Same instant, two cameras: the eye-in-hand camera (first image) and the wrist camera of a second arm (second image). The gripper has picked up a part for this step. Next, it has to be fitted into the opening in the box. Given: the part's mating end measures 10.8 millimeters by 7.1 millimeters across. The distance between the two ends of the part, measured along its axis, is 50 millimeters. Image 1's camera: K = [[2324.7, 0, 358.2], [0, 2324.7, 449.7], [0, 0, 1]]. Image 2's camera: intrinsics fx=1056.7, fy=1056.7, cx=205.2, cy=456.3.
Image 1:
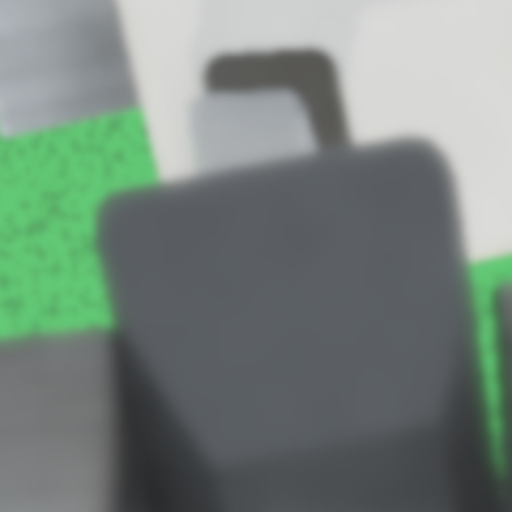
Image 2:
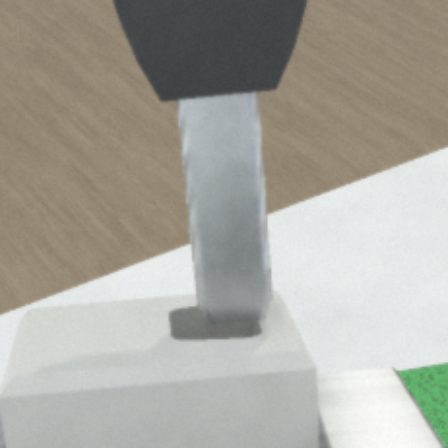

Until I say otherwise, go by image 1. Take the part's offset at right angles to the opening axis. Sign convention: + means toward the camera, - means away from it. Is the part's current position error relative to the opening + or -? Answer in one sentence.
The error is -.

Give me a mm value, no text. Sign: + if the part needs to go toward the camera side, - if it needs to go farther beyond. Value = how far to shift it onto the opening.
1

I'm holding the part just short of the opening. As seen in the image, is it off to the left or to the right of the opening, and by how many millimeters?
To the left, 2 mm

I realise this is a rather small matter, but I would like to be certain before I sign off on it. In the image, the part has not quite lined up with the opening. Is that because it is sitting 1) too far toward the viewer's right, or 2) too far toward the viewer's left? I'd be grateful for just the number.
2

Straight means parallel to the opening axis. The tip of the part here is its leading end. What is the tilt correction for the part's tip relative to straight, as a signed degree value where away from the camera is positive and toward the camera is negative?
+4°

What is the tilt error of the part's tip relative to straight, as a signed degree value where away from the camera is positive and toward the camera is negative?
-4°

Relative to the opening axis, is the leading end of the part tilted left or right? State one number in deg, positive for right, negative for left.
-1

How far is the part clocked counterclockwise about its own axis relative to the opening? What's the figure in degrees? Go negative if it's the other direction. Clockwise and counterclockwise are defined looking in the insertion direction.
-2
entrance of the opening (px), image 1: (283, 136)
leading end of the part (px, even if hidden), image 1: (252, 156)
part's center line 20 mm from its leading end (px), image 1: (283, 290)
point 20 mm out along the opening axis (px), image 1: (307, 247)
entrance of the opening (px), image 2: (213, 320)
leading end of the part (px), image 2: (234, 312)
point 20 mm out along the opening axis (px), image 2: (197, 107)
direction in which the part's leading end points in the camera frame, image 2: [0.10, 0.93, 0.36]
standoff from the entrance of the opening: 0 mm
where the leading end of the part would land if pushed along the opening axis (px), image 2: (234, 316)
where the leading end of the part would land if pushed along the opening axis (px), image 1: (251, 154)
